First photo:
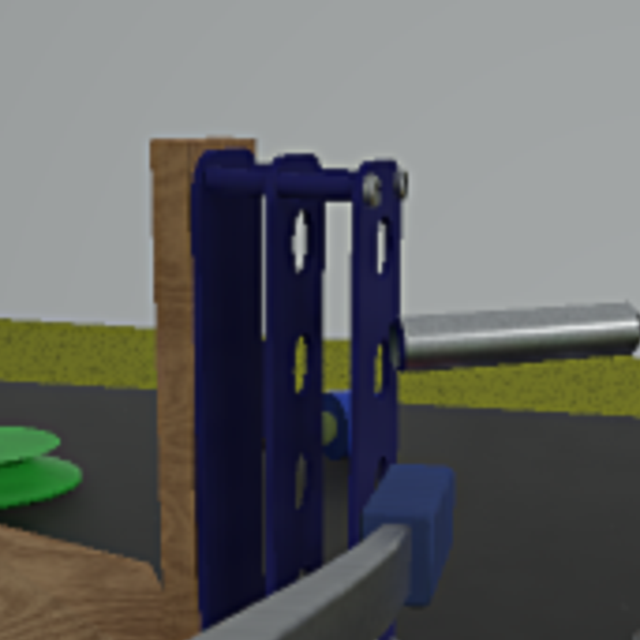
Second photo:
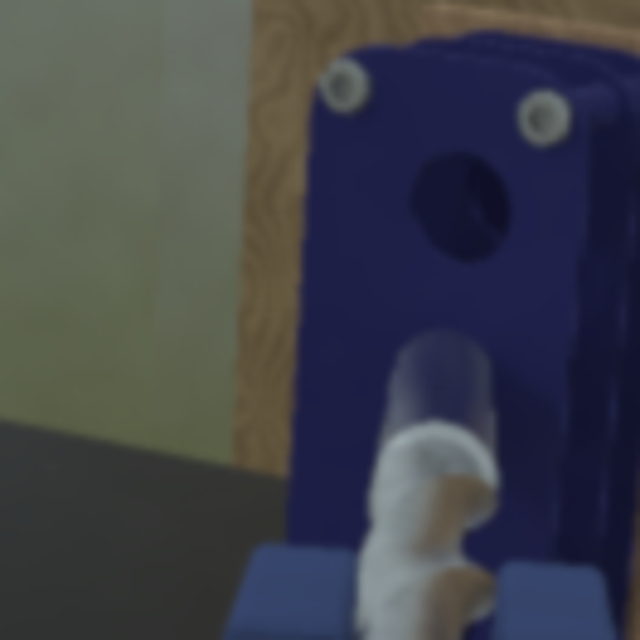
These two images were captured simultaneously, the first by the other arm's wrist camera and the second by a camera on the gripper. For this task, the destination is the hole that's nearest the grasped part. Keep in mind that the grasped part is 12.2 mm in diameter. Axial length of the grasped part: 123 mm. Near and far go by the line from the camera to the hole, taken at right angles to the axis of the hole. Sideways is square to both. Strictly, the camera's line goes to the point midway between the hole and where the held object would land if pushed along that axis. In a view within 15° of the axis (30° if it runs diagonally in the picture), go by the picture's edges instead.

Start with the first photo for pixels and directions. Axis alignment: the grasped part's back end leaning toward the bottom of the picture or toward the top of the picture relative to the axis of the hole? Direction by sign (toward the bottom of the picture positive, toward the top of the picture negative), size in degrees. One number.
-8.4
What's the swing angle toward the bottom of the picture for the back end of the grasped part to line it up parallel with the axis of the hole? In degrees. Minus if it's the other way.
+8.4
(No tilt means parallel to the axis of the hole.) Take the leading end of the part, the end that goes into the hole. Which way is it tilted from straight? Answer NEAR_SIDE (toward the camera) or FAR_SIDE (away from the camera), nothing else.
NEAR_SIDE
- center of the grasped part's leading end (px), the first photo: (394, 345)
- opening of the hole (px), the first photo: (383, 370)
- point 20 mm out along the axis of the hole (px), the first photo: (476, 377)
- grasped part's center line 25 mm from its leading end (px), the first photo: (506, 337)
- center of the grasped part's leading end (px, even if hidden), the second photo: (442, 377)
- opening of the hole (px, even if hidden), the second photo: (443, 415)
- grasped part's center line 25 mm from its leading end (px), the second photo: (439, 420)
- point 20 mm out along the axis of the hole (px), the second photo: (369, 452)
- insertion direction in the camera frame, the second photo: [0.38, -0.26, 0.89]
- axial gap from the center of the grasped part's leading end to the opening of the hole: 2.2 mm
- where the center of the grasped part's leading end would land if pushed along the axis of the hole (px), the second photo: (450, 373)
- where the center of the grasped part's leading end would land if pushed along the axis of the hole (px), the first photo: (384, 344)
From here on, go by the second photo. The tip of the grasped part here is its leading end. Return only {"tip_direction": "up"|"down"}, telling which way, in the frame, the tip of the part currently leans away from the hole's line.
{"tip_direction": "up"}
